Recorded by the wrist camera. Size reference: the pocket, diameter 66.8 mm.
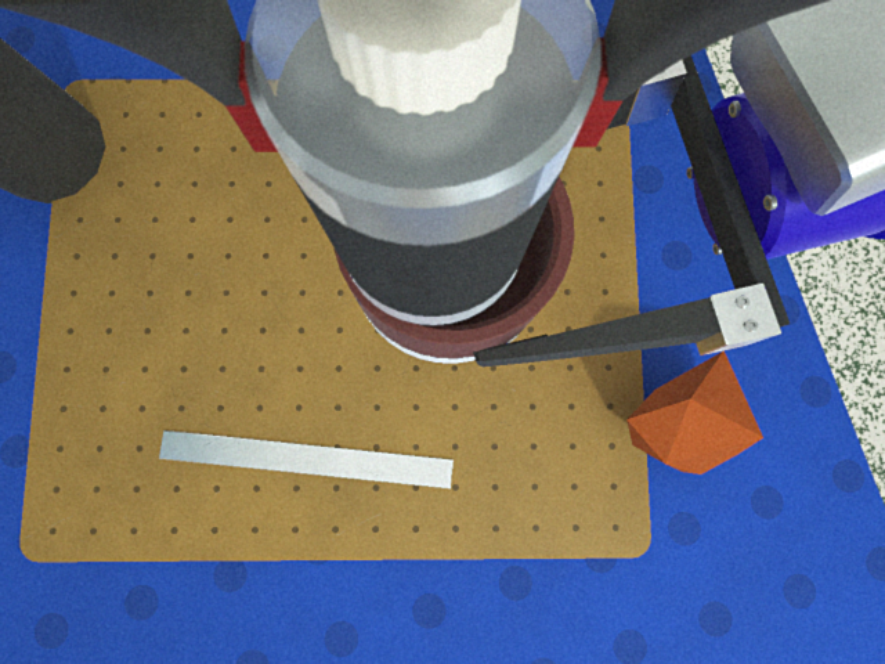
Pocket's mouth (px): [453, 224]
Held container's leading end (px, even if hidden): [432, 239]
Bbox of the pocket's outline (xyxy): [352, 132, 555, 323]
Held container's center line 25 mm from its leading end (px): [431, 203]
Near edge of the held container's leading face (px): [428, 319]
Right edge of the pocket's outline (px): [555, 229]
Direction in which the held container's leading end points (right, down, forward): [0.00, 0.21, 0.98]
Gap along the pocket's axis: 0.8 mm
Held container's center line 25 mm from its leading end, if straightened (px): [432, 205]
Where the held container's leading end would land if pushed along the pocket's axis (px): [432, 240]
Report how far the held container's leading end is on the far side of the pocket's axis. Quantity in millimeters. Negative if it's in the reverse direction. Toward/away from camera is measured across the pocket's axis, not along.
-5.8
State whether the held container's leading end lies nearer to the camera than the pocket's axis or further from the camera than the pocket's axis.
Nearer
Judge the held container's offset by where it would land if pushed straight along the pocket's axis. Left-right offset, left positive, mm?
6.5 mm
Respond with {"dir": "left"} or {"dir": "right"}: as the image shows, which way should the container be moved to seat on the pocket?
{"dir": "right"}
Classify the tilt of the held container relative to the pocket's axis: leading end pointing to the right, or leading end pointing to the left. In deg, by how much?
1° right
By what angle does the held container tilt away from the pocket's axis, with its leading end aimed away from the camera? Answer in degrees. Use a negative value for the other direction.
-1
